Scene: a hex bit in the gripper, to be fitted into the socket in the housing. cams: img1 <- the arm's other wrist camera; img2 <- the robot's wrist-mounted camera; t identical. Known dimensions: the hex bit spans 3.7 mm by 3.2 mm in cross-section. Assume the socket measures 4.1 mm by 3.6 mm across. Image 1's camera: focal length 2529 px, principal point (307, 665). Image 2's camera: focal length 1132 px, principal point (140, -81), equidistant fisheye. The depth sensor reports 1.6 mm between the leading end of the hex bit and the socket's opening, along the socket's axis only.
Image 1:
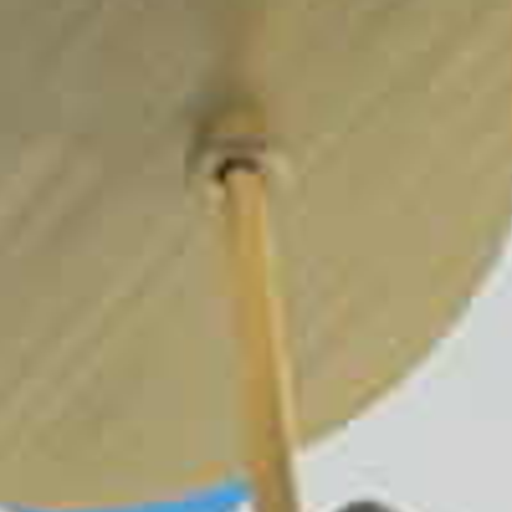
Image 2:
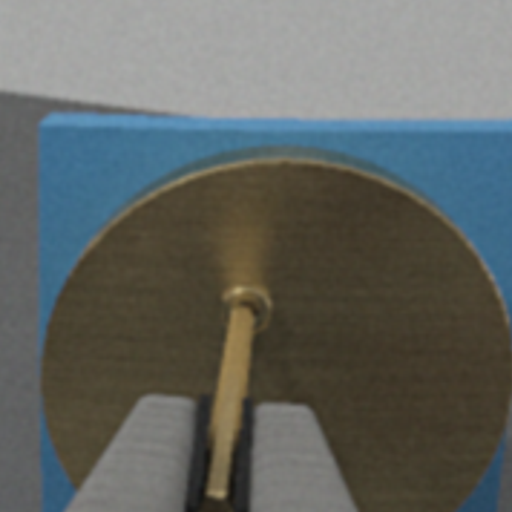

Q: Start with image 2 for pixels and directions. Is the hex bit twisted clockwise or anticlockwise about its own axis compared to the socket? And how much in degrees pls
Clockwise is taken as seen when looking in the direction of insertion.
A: Can't tell exactly from this view: somewhere between 9° clockwise and 20° anticlockwise. I'd look again from closer, or from another side.

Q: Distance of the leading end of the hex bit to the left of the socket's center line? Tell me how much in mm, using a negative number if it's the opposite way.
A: +0.6

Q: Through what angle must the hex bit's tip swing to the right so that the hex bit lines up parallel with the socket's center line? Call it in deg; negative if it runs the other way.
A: -1

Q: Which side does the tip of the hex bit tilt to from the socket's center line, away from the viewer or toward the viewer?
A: away

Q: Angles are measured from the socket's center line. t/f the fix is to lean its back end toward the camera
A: false
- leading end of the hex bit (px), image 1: (240, 186)
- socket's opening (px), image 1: (237, 183)
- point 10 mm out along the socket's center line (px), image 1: (238, 245)
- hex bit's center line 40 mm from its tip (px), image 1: (273, 475)
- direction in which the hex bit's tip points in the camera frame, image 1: [-0.08, -0.64, 0.76]
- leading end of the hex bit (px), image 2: (242, 315)
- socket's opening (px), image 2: (246, 311)
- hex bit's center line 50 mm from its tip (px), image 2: (226, 426)
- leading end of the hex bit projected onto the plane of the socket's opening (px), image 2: (242, 312)
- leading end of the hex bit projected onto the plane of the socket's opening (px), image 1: (240, 177)
